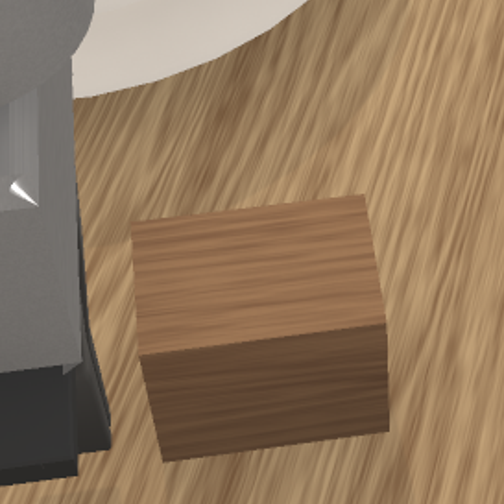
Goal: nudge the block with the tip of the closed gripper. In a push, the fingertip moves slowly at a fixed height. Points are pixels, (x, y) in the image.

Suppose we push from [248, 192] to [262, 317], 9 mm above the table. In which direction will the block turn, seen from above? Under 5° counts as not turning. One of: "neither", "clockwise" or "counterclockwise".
neither
